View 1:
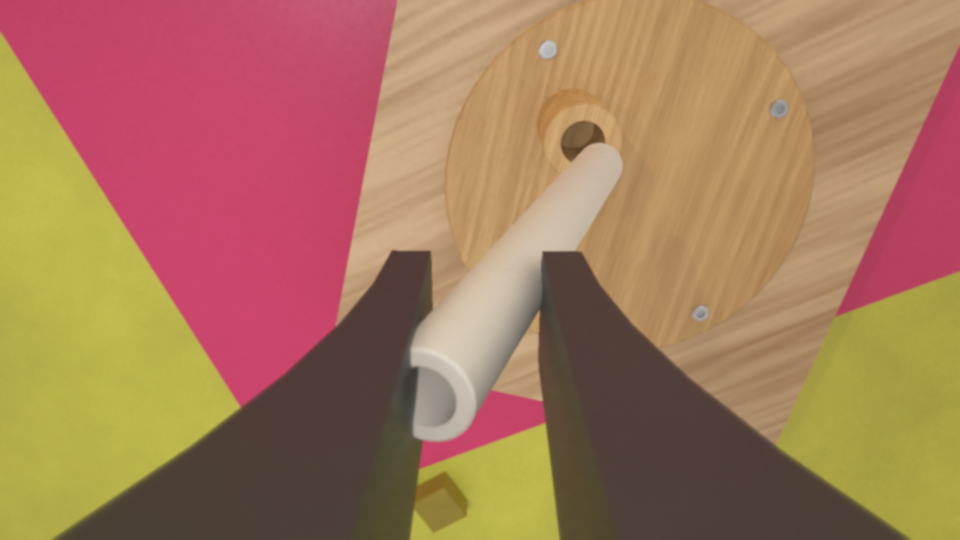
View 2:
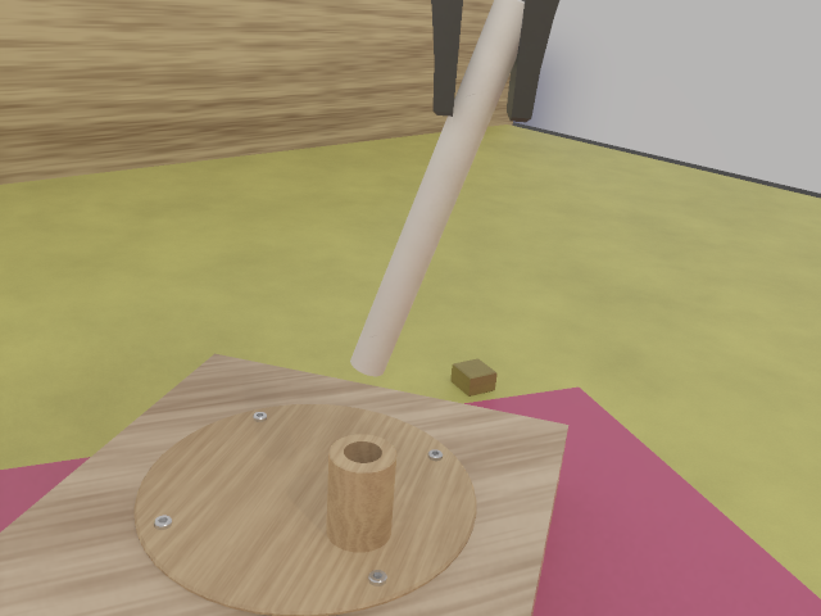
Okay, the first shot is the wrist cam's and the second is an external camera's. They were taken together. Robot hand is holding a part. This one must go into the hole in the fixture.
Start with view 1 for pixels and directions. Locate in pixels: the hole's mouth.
[583, 143]
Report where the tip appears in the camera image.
[599, 165]
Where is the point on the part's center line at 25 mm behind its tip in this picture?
[578, 193]
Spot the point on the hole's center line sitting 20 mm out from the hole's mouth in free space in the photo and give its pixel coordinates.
[593, 160]
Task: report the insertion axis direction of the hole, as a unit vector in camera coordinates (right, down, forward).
[0.01, -0.36, 0.93]
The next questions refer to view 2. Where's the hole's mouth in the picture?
[363, 452]
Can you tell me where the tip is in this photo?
[367, 366]
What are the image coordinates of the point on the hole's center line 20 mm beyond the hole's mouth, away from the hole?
[366, 393]
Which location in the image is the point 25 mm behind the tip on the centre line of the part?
[398, 289]
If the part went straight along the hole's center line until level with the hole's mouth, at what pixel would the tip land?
[362, 453]
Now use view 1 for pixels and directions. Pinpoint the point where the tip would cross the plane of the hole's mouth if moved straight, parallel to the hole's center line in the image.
[583, 140]
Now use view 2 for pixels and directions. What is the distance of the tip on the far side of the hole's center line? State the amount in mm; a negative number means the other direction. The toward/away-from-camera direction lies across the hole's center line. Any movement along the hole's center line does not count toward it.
-1
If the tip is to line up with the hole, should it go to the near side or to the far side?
Far side
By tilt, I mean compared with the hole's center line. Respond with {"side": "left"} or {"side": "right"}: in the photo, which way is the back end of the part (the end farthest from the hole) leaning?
{"side": "right"}
